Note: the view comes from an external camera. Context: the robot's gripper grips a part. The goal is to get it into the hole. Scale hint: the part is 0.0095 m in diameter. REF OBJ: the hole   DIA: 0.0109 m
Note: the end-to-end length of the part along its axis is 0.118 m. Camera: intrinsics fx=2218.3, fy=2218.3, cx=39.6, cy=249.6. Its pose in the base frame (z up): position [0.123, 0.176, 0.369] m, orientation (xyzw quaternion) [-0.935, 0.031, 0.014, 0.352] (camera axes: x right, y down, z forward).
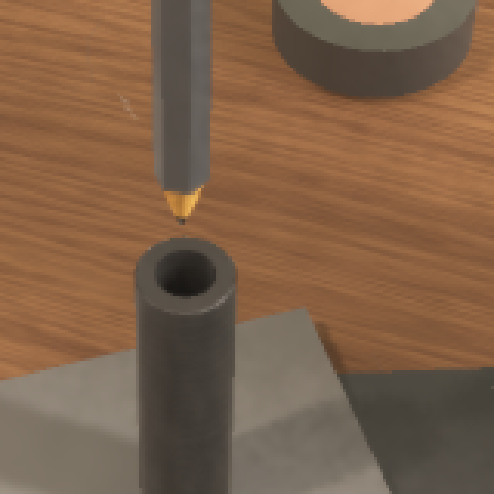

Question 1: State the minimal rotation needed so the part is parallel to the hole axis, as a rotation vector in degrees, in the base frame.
[0, 0, 0]

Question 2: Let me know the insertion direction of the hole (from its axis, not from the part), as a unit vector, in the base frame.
[0.00, 0.00, -1.00]
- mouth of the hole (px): [185, 273]
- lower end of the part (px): [181, 223]
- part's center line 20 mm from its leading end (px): [181, 142]
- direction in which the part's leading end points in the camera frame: [0.05, 0.66, 0.75]
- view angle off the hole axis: 41°
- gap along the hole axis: 13.2 mm
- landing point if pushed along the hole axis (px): [181, 274]
